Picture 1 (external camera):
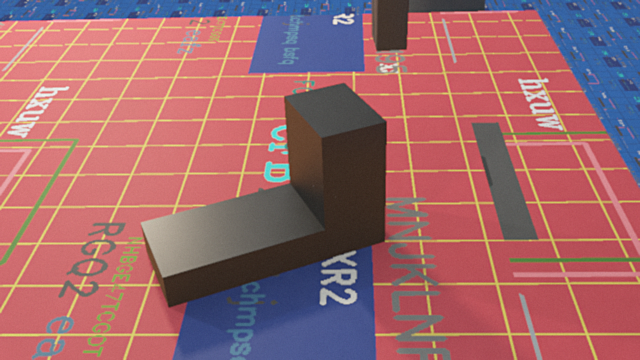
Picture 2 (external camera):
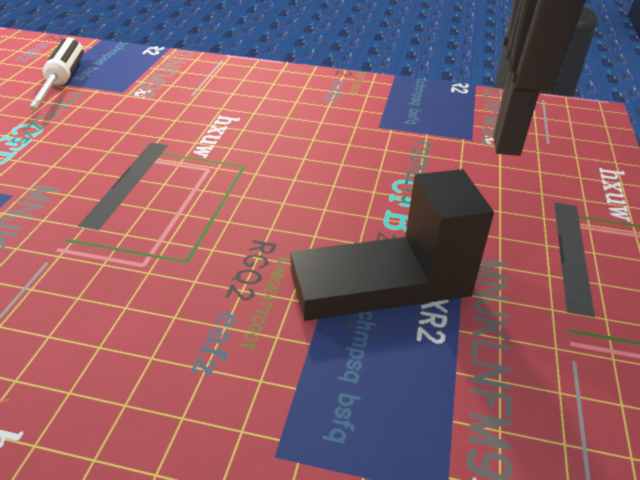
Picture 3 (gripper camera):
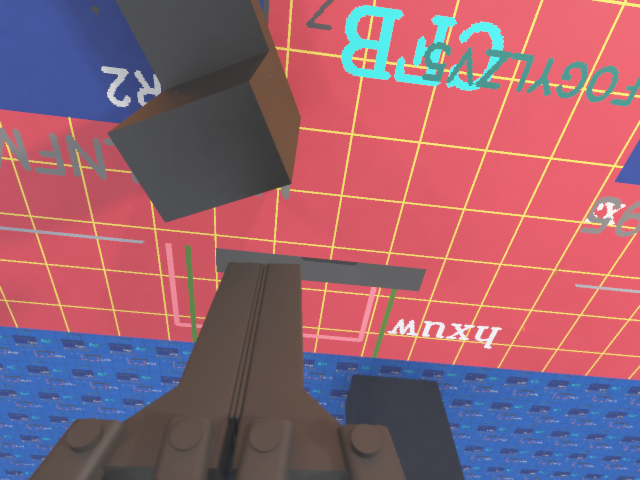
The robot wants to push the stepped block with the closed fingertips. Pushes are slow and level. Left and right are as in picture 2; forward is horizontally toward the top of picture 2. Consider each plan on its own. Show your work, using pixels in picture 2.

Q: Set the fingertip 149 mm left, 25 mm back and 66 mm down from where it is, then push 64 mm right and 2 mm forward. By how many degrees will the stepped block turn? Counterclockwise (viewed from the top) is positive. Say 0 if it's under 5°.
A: Center of mass: [409, 252]
Path: [222, 267] to [337, 266]
Looking along the push, its line passes 3 mm right of the center of mass.
That leaves almost no lever to turn it.
Answer: 0

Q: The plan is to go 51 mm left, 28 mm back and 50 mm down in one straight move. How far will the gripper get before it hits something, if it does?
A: Path of the gripper's tip: [506, 145] to [403, 252]
Height above the table: 80 mm to 30 mm
After 31 mm, a finger hits the stepped block at [476, 191].
Answer: About 31 mm
